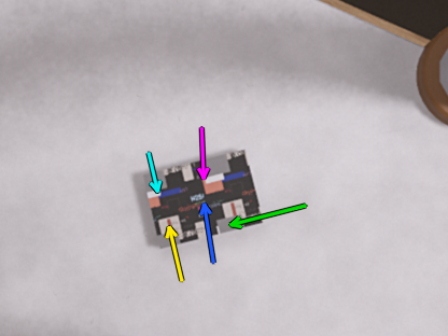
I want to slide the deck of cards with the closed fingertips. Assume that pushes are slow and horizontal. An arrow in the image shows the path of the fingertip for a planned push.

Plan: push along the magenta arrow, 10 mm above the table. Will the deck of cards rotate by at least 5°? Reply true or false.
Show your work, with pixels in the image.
The push goes from (201, 128) to (203, 177).
In the image, it goes mostly down.
The center of mass is at (203, 198).
The push's line passes through the center of mass.
Pushing down, through the center of mass, slides it with almost no turn.
Answer: false
